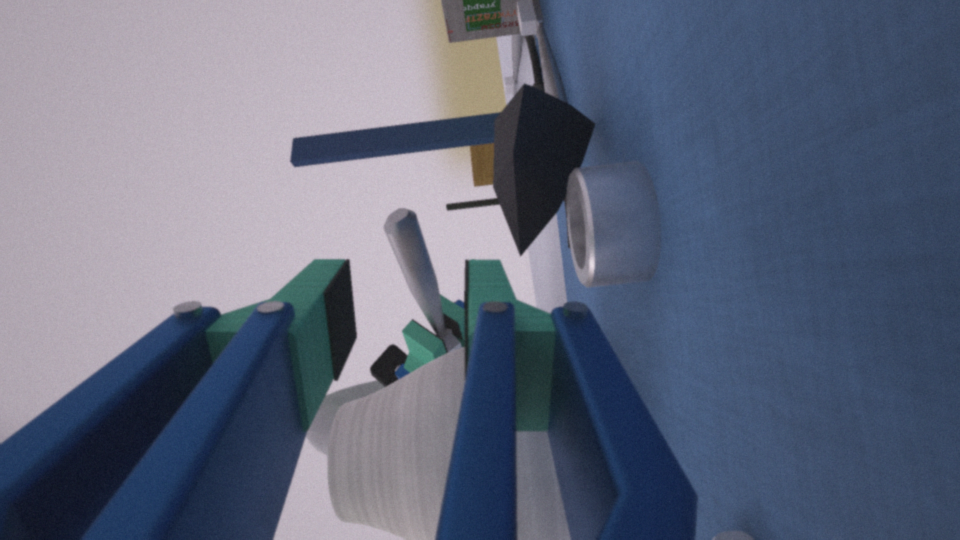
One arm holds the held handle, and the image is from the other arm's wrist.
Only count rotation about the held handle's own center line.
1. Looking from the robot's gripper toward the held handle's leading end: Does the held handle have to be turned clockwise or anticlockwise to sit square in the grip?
Clockwise

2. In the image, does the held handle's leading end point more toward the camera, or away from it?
Toward
